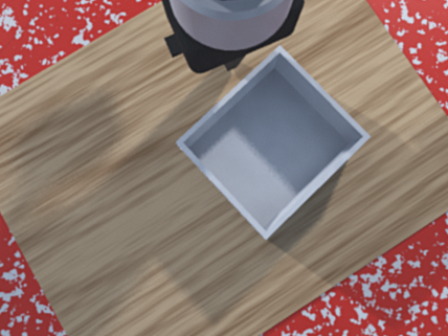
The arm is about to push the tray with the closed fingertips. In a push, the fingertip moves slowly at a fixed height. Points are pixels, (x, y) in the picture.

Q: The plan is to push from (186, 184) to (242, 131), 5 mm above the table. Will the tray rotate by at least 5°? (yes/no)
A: yes
